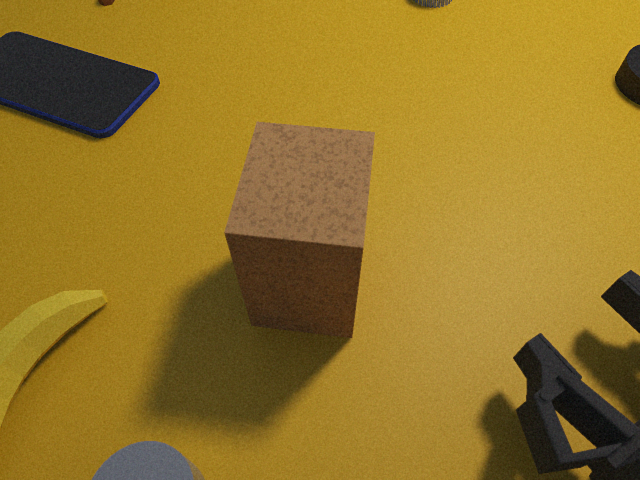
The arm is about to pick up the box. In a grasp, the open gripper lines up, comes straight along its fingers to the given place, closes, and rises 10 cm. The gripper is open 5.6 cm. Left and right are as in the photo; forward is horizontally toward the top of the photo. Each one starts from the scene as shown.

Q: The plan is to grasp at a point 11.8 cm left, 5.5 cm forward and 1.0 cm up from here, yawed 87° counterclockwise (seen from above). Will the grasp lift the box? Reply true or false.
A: false

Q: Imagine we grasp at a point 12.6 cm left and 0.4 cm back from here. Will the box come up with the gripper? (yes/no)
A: no

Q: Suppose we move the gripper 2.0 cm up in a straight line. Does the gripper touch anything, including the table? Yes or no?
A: No

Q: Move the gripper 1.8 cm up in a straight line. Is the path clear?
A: Yes
